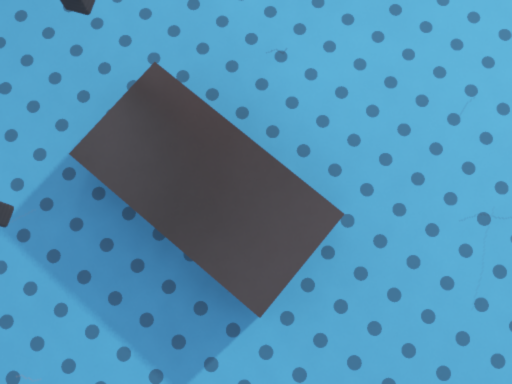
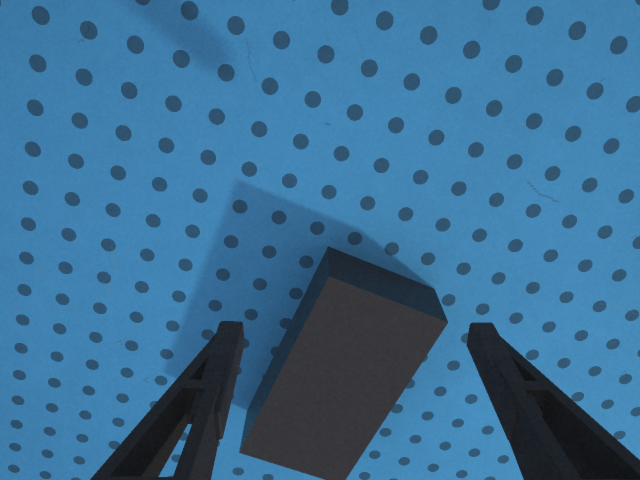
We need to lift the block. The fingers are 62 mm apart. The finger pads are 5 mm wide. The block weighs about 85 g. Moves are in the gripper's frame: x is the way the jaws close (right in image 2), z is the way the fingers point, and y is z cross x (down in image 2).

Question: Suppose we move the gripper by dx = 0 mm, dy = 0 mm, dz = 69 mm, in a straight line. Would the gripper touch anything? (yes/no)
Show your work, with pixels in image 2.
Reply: Path of the gripper's tip: (355, 333) to (345, 233)
Height above the table: 55 mm to -14 mm
After 55 mm, a finger hits the table at (261, 238).
Answer: yes
